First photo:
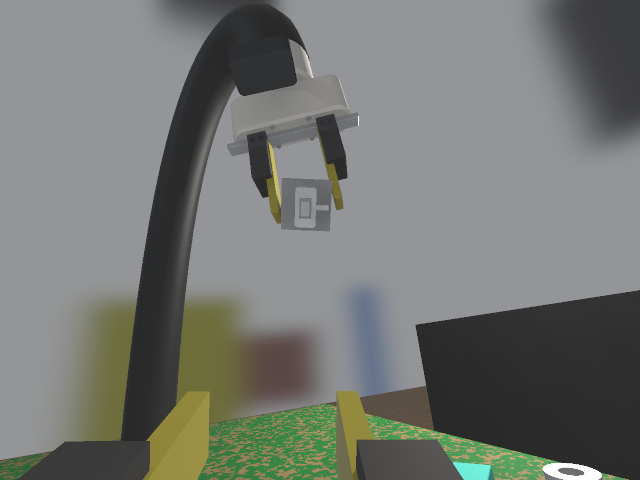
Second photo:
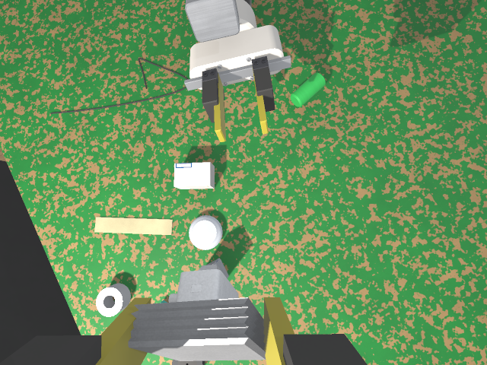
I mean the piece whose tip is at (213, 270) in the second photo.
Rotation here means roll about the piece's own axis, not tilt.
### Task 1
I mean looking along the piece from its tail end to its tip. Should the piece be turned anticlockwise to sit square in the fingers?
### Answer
No
